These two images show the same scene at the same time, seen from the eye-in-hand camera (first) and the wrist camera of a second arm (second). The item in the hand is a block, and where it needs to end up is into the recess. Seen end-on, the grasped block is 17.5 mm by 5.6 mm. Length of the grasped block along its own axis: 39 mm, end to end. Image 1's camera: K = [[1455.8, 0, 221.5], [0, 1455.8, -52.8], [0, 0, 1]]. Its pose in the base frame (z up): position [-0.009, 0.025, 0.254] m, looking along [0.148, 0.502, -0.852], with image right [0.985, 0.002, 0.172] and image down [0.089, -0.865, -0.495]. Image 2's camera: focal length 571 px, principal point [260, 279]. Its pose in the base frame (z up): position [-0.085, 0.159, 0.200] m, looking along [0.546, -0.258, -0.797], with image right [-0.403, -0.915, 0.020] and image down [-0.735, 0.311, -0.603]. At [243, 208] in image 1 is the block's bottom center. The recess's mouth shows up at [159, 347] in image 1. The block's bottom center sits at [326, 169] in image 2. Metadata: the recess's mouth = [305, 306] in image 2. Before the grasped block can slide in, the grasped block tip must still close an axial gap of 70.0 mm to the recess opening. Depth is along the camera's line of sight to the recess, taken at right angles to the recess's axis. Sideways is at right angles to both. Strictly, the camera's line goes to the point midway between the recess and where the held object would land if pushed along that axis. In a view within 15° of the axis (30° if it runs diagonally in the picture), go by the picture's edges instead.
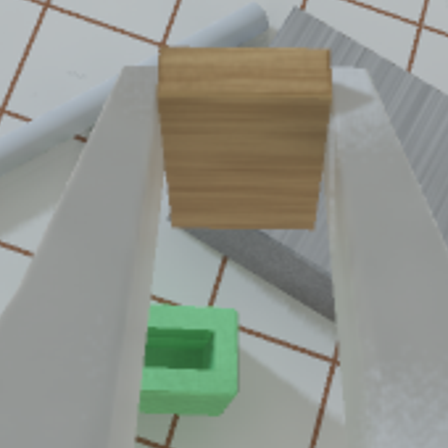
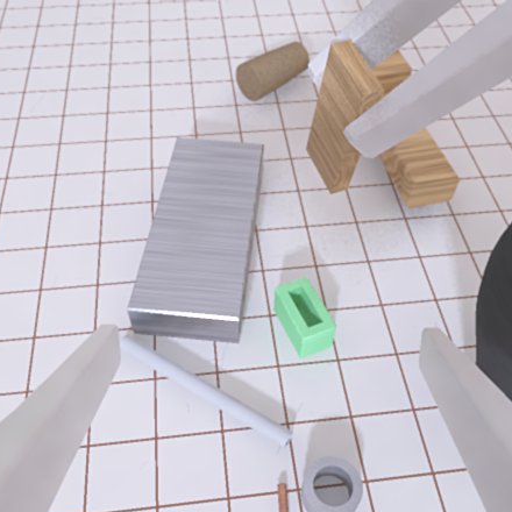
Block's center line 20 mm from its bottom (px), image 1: [243, 145]
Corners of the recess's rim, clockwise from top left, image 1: [104, 324], [215, 330], [215, 370], [102, 365]
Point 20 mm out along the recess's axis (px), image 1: [177, 313]
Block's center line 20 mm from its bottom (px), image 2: [340, 122]
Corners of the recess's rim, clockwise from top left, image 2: [287, 291], [302, 286], [323, 322], [308, 327]
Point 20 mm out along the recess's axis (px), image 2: [309, 275]
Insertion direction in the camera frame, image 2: [-0.02, 0.60, 0.80]
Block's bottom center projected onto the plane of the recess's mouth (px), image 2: [306, 304]
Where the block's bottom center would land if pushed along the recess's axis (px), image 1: [164, 353]
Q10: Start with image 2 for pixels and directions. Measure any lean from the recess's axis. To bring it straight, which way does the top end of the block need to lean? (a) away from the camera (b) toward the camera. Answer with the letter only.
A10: a
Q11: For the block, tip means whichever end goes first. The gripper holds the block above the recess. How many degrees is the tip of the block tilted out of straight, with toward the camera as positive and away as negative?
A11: -9.0°
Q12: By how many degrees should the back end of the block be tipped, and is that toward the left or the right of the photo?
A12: 5.4°, toward the left.
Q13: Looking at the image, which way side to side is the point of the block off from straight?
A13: Left
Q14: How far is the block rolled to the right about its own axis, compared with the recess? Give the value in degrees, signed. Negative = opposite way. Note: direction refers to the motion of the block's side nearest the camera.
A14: -0.9
